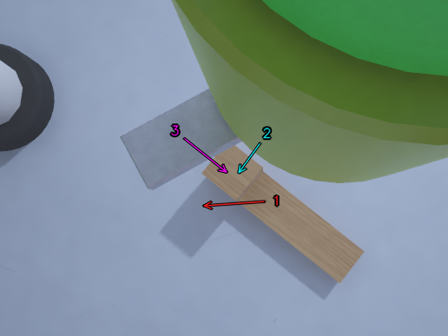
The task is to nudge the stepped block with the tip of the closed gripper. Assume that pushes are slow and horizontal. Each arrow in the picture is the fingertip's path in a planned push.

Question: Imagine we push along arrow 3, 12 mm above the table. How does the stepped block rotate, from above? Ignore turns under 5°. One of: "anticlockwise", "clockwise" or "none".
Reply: none
